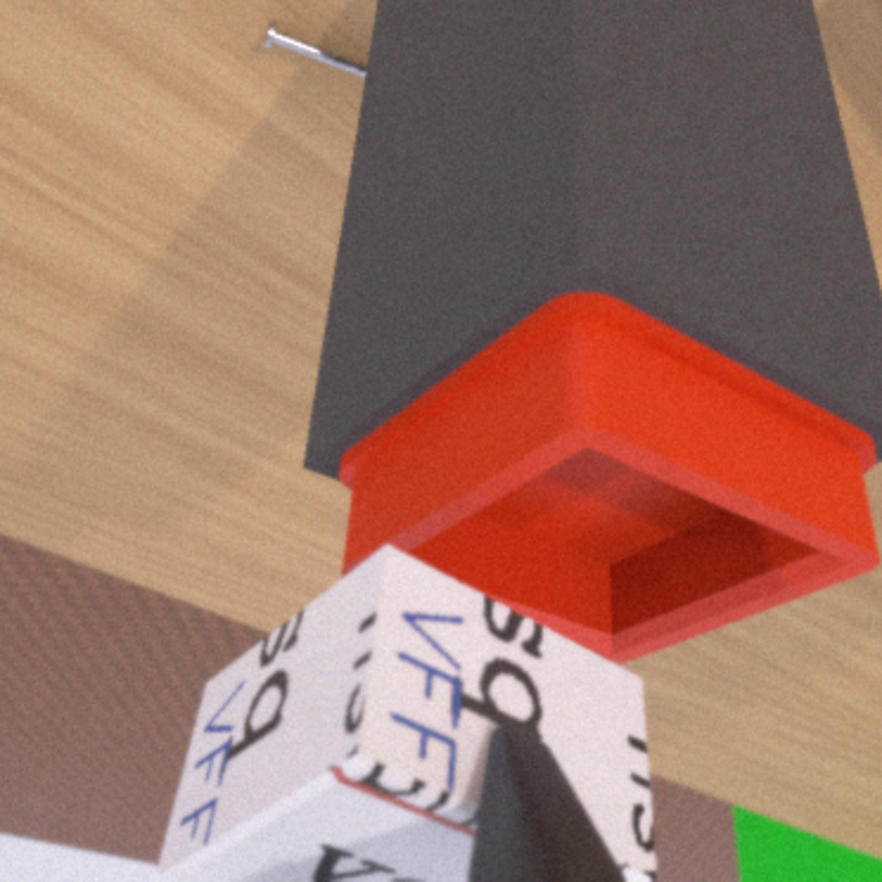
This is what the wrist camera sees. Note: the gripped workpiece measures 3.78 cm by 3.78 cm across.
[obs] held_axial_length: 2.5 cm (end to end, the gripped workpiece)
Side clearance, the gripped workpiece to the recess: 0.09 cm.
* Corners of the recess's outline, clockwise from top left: [388, 574], [588, 460], [827, 564], [612, 648]
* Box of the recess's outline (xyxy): [388, 460, 827, 648]
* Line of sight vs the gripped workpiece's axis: 59.3°
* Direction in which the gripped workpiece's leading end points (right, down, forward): [0.04, -0.65, 0.76]
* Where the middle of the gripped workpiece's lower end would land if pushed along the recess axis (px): [428, 568]
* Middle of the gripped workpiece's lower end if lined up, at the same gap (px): [605, 677]
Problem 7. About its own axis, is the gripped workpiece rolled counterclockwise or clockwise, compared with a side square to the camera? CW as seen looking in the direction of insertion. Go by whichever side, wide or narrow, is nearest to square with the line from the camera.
Clockwise
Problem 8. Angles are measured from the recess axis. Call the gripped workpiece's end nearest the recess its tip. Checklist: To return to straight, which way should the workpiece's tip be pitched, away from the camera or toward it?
The tip should be pitched 12.1° toward the camera.
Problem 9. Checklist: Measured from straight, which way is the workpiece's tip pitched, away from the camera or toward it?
The tip is pitched 12.1° away from the camera.
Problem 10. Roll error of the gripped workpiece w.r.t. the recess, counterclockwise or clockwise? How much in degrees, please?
Clockwise, 2.2°
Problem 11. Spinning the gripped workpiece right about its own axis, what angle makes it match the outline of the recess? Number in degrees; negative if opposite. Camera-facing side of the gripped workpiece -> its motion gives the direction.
-2.2
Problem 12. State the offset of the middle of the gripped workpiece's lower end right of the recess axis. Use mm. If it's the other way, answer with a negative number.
-22.5
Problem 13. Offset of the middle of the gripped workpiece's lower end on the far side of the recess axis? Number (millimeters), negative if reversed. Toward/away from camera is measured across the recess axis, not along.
1.3
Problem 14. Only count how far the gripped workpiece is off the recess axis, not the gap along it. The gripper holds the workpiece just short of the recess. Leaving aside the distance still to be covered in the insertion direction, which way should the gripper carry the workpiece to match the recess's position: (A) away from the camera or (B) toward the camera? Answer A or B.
B
